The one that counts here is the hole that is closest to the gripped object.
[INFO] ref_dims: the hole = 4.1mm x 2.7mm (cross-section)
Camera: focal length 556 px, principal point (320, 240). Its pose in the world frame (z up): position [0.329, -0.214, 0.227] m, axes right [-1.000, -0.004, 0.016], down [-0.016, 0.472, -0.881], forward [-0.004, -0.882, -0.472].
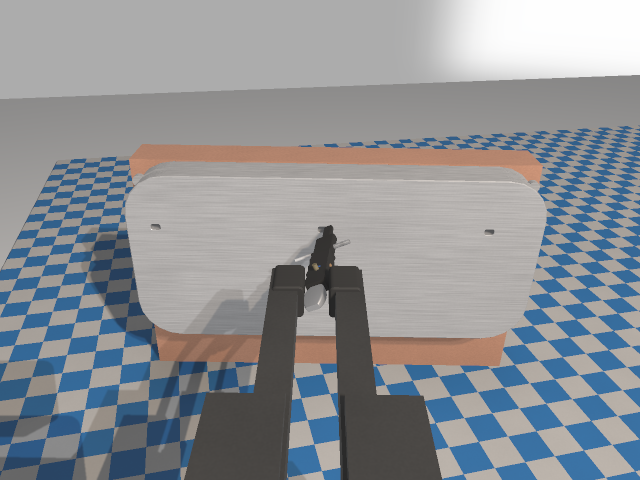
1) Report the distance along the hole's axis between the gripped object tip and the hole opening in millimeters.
0.9 mm

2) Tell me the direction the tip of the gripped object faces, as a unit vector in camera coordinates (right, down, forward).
[0.11, -0.48, 0.87]

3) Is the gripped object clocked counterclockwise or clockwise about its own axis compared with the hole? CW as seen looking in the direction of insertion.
counterclockwise

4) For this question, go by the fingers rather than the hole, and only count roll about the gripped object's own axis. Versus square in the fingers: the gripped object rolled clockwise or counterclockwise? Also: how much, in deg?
Hard to tell from this view: somewhere between 20° counterclockwise and 49° counterclockwise. I'd look again from closer, or from another side.

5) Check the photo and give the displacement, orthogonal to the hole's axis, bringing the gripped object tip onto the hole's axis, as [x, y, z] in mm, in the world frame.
[2.7, 0.0, -1.3]

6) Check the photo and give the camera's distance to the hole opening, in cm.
24.0 cm

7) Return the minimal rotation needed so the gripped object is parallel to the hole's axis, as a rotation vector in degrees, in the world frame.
[1, 0, 6]

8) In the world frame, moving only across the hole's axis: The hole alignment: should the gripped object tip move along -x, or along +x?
+x

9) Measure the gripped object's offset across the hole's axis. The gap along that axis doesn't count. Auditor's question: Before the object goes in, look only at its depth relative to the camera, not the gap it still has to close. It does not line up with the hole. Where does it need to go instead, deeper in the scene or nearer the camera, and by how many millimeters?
Deeper in the scene, 1.2 mm

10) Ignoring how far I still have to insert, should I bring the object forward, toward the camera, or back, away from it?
I should bring it back.

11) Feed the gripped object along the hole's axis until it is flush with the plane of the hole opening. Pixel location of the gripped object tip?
(328, 227)

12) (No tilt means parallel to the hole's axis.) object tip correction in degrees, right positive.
-6

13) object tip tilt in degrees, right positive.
6

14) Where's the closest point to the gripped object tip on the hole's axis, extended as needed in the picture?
(322, 230)

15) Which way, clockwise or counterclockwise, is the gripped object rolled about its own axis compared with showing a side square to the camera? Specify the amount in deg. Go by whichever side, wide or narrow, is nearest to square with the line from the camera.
Can't tell exactly from this view: somewhere between 14° counterclockwise and 44° counterclockwise. A closer look or another angle would help.

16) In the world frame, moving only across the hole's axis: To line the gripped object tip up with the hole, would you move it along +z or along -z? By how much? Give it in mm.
1.3 mm -z

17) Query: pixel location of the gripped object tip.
(328, 228)

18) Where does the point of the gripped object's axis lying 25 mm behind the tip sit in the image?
(322, 258)

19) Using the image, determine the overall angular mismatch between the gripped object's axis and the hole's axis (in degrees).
6
